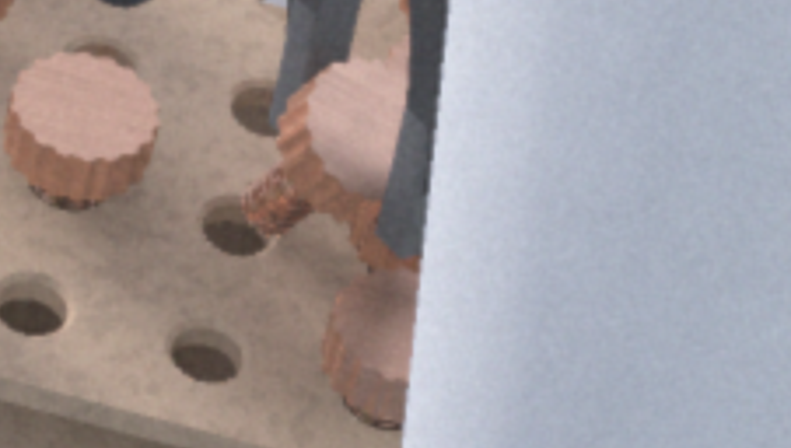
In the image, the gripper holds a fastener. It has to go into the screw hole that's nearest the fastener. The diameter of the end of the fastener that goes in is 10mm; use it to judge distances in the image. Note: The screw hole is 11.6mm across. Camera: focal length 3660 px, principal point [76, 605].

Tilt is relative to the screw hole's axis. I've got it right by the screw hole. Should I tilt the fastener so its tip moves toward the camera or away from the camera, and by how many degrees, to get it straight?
Tip toward the camera, 16°

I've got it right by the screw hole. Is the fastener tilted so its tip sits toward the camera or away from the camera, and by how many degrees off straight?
Tip away from the camera, 16°

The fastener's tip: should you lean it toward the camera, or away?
toward

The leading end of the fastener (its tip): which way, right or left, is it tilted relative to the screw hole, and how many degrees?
Left, 21°

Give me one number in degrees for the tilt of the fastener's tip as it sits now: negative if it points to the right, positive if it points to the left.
+21°

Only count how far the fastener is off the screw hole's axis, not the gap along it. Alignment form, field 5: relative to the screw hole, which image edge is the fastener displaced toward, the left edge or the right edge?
Right edge

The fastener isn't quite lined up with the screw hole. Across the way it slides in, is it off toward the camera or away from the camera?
away

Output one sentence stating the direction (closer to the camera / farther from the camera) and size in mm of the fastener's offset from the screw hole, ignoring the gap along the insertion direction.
The fastener is 3 mm farther from the camera.

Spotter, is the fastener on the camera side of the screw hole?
No
